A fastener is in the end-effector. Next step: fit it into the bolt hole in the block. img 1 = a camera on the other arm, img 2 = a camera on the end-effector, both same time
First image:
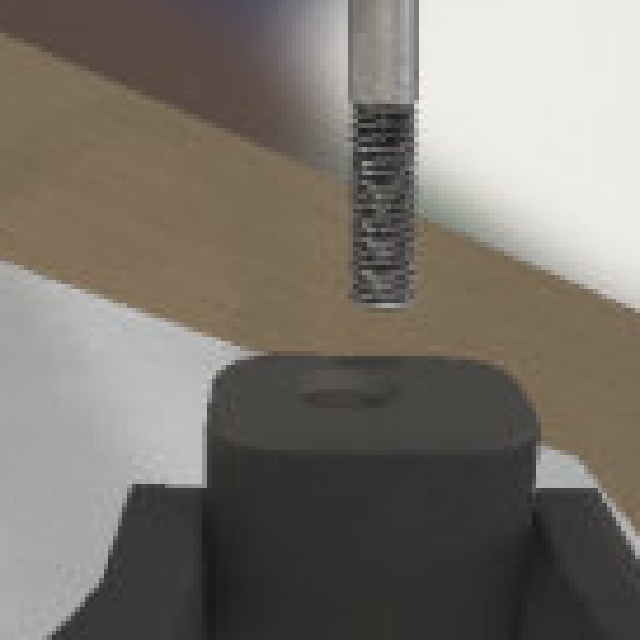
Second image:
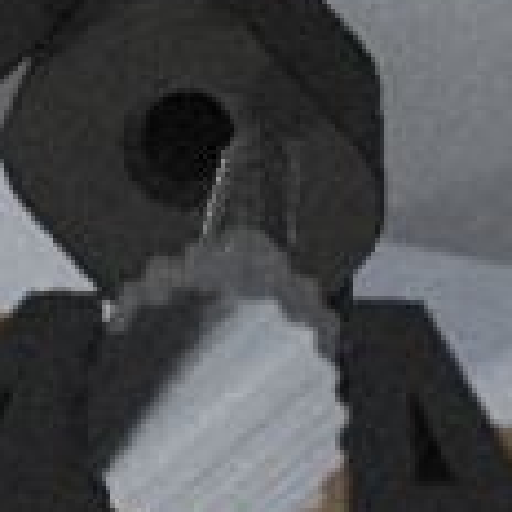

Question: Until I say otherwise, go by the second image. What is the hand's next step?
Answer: Swing the fastener's rear end 2° to the right, pivoting on its leading end. Shift the fastener 6 mm to the left and 2 mm further from the camera. Then slide it straight in.
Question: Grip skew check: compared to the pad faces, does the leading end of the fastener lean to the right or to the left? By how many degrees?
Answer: Right, 2°
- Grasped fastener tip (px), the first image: (382, 300)
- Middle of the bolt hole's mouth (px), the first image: (343, 388)
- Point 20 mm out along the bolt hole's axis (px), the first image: (352, 150)
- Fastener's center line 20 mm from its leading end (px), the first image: (383, 68)
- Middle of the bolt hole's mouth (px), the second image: (186, 143)
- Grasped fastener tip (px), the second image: (263, 165)
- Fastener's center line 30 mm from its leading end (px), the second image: (221, 373)
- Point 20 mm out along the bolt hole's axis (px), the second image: (161, 265)
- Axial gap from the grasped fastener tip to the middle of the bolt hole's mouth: 6 mm
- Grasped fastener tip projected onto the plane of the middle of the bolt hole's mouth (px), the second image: (266, 131)
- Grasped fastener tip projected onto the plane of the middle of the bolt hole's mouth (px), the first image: (379, 369)
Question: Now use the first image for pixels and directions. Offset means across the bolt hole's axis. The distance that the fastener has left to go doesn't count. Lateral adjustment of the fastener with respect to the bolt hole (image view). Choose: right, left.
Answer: Left
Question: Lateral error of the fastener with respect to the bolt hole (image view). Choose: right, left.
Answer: Right
